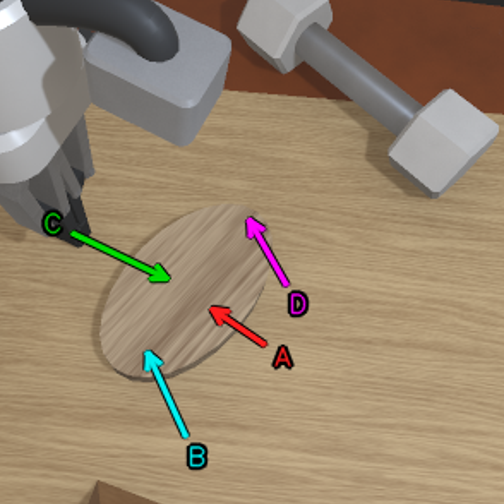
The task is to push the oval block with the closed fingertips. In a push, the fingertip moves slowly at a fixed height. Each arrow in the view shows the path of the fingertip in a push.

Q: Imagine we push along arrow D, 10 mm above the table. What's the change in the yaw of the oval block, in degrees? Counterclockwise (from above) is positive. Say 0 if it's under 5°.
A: 23
